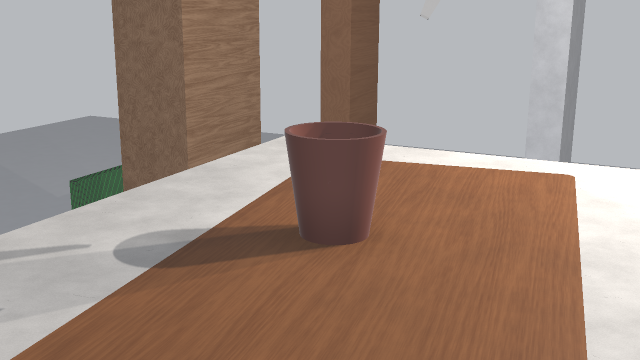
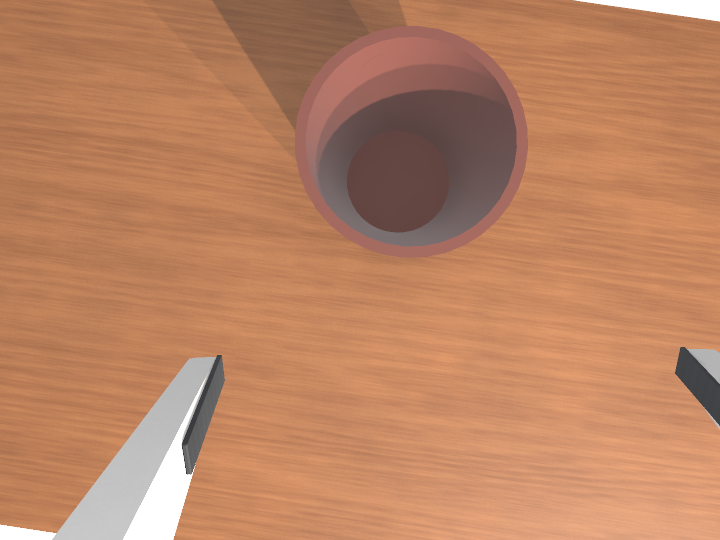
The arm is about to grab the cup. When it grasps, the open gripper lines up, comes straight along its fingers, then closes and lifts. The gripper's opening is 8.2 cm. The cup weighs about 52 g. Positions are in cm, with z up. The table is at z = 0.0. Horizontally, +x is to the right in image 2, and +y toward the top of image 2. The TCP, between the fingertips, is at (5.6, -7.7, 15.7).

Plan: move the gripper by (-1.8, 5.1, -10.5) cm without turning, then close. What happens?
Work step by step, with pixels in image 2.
Open fingertips: (240, 184) and (473, 180)
Their height above the table: 5.2 cm
Way in: a finger hits the cup at (490, 212).
Answer: A finger hits the cup on the way in.
